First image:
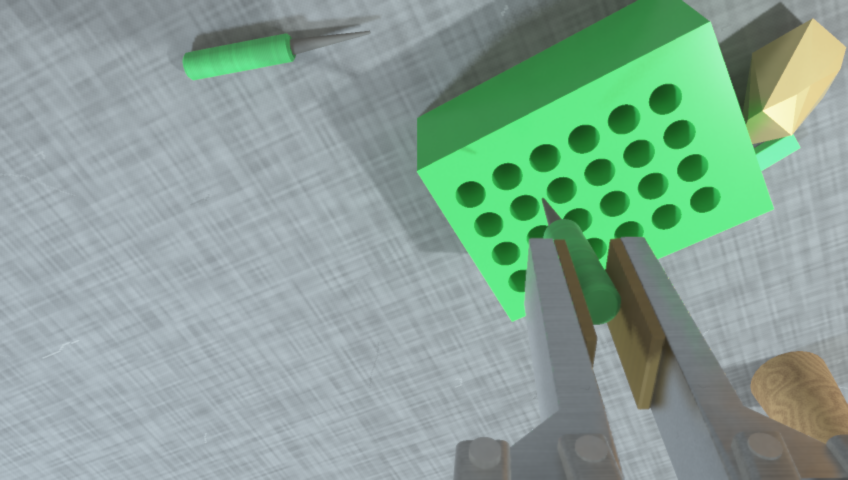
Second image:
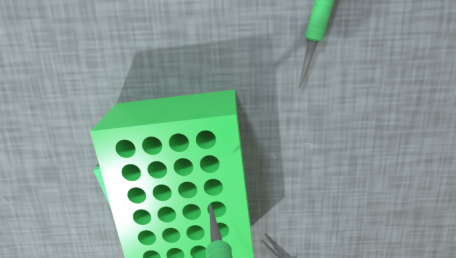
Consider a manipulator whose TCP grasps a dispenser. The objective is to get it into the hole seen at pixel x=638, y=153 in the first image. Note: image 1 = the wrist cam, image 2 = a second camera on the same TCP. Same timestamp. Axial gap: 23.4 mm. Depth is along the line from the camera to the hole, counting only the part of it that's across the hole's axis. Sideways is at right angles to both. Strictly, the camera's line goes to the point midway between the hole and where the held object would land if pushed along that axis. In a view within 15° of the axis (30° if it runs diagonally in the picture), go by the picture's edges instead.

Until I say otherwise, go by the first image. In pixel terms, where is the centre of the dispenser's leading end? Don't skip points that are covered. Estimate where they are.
[543, 199]
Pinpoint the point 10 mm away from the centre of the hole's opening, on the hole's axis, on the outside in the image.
[647, 167]
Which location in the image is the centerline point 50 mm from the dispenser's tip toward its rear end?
[581, 272]
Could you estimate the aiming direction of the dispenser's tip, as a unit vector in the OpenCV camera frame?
[-0.02, -0.39, 0.92]
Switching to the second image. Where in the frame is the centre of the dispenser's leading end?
[210, 204]
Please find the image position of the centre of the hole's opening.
[195, 232]
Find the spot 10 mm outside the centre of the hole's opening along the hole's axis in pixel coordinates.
[193, 244]
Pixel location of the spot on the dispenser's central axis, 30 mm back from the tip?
[218, 252]
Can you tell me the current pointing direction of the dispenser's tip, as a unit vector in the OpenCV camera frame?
[-0.15, -0.42, 0.89]
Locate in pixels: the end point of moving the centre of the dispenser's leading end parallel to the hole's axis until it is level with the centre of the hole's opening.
[212, 179]
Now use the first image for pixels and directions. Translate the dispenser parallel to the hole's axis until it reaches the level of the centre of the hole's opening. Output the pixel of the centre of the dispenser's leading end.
[532, 164]
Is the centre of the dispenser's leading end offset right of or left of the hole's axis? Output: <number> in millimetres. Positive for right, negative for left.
-31.4
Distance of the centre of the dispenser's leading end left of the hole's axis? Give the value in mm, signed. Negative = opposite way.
+31.4
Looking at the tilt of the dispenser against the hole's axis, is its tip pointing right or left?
Left
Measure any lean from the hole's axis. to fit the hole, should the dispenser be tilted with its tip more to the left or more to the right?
right
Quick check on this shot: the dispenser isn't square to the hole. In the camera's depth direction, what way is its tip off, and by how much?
Away from the camera, 8°
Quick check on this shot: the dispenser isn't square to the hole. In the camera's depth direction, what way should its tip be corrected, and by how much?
Toward the camera, 8°
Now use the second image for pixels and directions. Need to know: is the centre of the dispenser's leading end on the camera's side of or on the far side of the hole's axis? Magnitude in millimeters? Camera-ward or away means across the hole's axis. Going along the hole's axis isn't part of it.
Camera's side, 33.5 mm
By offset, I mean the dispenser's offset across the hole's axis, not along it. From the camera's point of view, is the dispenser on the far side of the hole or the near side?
The near side
